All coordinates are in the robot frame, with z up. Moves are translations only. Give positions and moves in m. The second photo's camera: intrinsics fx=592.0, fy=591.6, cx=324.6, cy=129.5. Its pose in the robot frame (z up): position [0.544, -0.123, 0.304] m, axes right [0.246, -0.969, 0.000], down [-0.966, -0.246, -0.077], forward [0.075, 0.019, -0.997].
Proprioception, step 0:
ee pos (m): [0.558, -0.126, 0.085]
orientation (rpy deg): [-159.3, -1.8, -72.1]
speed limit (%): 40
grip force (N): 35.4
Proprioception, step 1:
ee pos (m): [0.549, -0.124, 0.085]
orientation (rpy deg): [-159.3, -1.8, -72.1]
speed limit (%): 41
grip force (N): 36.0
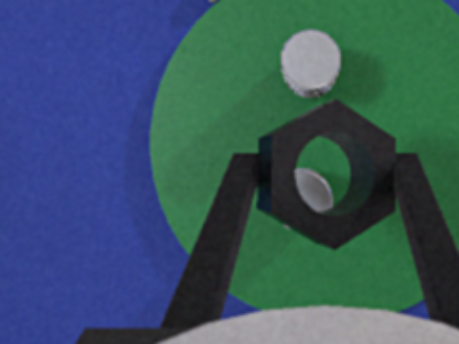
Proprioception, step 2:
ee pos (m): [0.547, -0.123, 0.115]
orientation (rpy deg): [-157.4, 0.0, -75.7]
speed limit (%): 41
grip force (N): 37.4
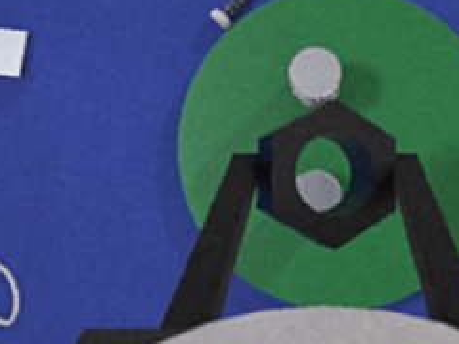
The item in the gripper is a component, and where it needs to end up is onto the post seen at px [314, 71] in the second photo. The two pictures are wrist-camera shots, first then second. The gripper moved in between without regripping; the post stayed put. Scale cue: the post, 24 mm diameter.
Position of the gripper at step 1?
[0.549, -0.124, 0.085]

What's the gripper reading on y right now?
-0.123
